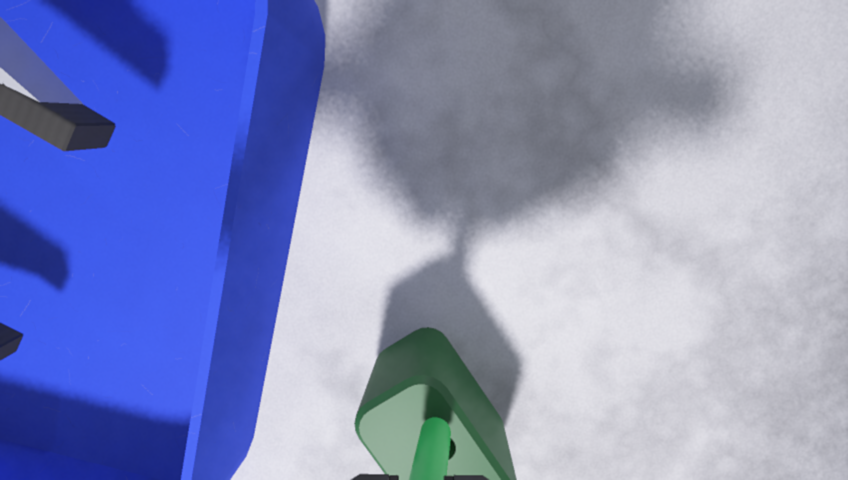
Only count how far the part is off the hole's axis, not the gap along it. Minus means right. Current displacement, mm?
1.3 mm

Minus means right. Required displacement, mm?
-1.3 mm

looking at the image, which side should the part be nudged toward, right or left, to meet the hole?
right

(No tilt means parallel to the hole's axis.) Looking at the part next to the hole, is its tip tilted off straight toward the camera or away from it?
Its tip is tilted off away from the camera.

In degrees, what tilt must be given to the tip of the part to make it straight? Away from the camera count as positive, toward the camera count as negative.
-4.8°

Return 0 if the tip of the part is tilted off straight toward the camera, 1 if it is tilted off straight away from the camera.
1

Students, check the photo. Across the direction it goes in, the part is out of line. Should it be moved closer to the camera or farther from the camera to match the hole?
Farther

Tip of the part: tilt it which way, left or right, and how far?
4.2° to the left

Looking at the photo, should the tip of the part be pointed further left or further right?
It should be pointed further left.

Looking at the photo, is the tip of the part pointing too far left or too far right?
It's pointing too far right.
